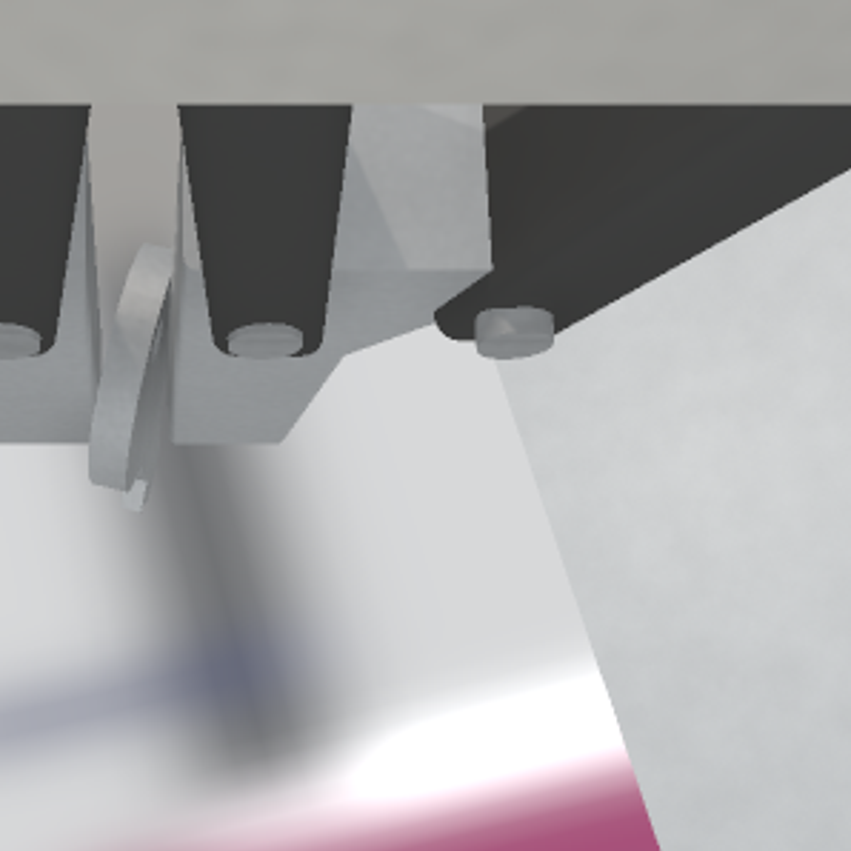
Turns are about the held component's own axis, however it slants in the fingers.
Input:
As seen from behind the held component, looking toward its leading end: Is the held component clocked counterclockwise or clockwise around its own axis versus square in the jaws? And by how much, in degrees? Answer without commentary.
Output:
14.6° clockwise
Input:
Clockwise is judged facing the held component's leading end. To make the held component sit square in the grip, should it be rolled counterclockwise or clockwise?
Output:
Clockwise
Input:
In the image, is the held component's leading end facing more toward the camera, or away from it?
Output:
Away
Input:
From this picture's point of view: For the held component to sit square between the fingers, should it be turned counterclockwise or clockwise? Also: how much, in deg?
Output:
14.6° counterclockwise
